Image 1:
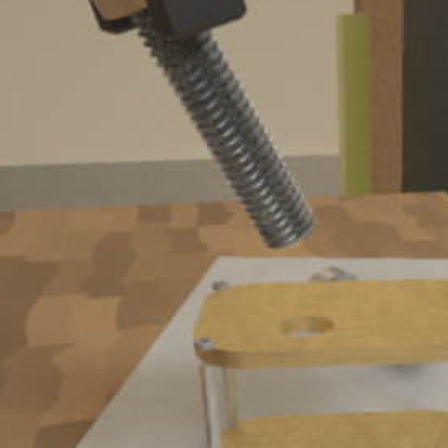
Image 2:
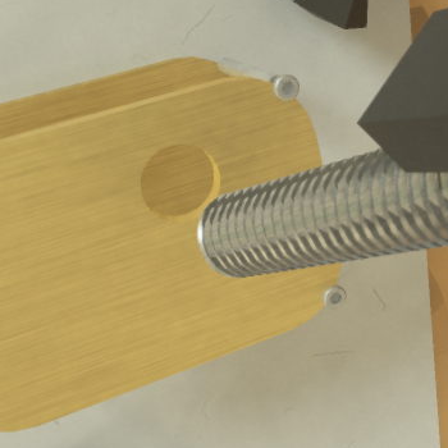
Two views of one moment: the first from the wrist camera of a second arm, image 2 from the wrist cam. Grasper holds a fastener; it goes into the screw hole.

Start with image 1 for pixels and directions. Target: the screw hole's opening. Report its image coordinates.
(304, 325)
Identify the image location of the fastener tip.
(291, 233)
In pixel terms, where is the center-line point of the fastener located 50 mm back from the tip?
(217, 105)
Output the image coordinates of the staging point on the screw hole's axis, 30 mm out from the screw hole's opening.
(301, 243)
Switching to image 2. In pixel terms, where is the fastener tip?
(232, 236)
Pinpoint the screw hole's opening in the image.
(181, 183)
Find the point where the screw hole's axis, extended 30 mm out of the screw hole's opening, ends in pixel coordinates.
(209, 212)
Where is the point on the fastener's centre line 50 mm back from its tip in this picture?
(382, 203)
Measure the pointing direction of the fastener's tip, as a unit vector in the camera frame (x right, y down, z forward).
[-0.66, 0.16, 0.74]
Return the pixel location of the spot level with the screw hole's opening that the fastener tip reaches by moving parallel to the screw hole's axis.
(199, 203)
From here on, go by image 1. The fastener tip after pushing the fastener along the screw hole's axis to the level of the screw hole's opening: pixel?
(295, 319)
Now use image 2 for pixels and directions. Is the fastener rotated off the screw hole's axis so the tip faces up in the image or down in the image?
Down
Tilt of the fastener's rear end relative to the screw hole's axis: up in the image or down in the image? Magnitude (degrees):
Up, 20 deg
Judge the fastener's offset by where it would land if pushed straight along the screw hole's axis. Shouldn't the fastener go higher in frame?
Yes
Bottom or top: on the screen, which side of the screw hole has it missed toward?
bottom
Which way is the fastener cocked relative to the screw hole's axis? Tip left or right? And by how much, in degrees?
Left, 20 deg
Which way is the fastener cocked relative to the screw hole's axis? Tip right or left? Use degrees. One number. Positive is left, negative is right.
+20
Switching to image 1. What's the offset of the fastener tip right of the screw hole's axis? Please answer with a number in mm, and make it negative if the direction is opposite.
-3
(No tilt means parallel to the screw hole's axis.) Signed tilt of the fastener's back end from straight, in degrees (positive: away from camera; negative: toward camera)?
-16°
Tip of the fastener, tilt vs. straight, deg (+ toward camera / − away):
-16°
